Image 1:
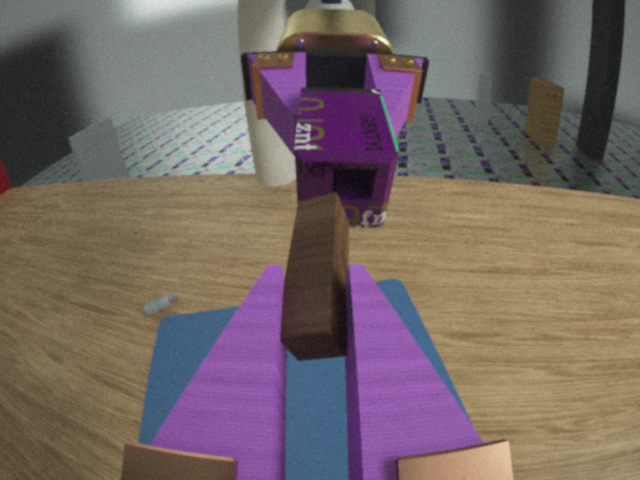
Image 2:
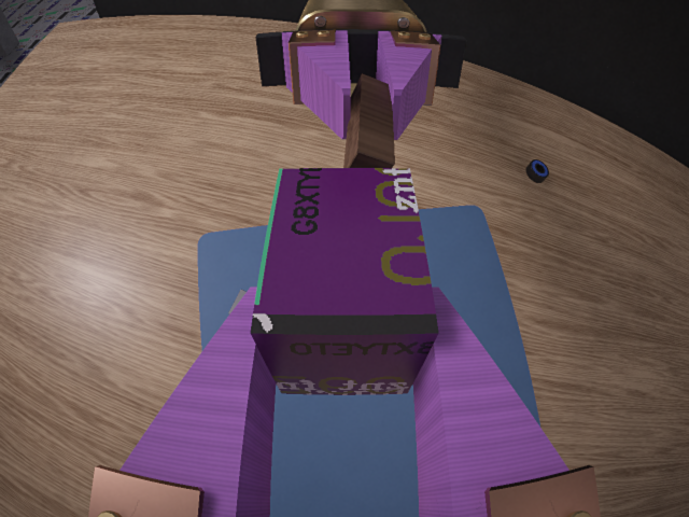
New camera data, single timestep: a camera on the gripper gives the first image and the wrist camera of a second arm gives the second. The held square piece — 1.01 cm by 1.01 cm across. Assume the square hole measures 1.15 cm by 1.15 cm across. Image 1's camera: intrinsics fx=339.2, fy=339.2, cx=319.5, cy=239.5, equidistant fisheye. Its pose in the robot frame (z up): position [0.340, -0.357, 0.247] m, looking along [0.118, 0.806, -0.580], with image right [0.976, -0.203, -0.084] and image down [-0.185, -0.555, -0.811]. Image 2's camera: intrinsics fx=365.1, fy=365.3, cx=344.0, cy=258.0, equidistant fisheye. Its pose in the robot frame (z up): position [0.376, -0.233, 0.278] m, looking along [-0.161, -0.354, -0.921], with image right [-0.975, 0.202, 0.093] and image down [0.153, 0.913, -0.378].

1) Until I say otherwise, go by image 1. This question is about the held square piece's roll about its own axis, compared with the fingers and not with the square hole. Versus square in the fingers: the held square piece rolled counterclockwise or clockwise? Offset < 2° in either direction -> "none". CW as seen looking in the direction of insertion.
counterclockwise

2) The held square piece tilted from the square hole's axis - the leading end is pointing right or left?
right

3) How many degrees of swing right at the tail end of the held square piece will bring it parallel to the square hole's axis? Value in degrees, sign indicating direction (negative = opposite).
+3

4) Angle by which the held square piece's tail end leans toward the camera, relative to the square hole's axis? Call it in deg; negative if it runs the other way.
+7

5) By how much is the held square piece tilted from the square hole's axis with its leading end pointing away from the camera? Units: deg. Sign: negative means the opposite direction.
+7

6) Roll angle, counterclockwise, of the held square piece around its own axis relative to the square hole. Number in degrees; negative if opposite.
+21

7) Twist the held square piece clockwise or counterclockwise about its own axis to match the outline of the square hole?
clockwise

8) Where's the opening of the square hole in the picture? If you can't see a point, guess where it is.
x=353, y=184

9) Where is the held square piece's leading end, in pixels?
x=324, y=211

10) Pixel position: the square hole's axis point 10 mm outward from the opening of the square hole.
x=356, y=210

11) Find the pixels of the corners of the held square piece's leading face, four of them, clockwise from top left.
x=298, y=201, x=336, y=191, x=348, y=221, x=312, y=229

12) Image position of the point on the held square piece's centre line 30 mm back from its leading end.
x=315, y=310

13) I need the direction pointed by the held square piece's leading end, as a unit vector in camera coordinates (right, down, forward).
[0.06, -0.70, 0.71]

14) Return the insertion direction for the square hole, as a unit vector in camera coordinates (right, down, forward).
[0.00, -0.78, 0.63]

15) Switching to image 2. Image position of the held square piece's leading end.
x=368, y=171

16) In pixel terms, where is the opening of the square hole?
x=335, y=196

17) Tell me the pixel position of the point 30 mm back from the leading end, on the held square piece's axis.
x=370, y=104

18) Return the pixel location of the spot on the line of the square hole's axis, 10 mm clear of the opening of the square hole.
x=335, y=169

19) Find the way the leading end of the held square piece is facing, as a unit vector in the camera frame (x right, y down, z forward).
[-0.06, 0.85, -0.52]

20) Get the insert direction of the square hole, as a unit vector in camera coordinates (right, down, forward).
[0.00, 0.79, -0.61]

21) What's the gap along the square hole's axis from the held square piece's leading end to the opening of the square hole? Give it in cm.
0.99 cm

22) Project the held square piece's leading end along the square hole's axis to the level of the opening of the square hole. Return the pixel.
x=370, y=197

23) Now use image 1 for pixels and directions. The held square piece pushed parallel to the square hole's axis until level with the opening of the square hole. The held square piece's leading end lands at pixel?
x=323, y=185
